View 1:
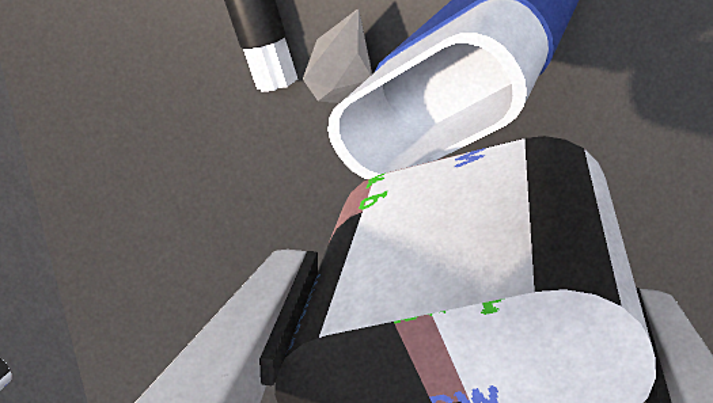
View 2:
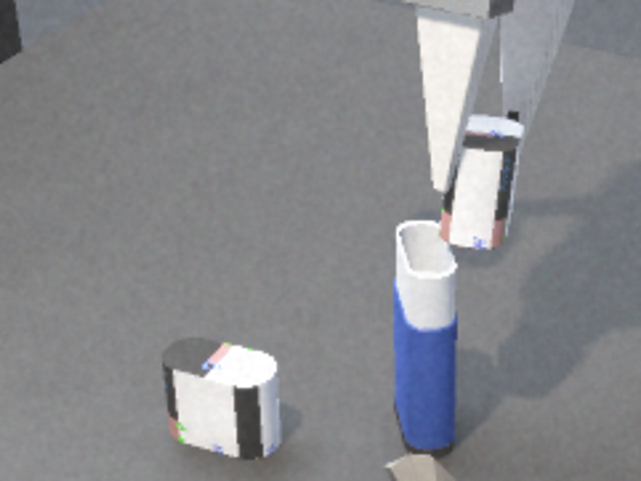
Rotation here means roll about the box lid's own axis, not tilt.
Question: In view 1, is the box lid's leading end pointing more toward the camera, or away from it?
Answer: away
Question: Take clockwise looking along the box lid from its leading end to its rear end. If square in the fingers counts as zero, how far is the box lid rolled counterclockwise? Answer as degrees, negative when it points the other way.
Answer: -23
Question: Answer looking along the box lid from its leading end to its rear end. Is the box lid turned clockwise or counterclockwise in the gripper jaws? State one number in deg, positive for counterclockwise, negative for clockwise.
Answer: -23
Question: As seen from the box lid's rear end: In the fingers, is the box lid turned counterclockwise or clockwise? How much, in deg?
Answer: counterclockwise, 23 degrees
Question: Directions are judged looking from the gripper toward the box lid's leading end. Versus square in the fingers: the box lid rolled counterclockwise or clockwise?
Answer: counterclockwise
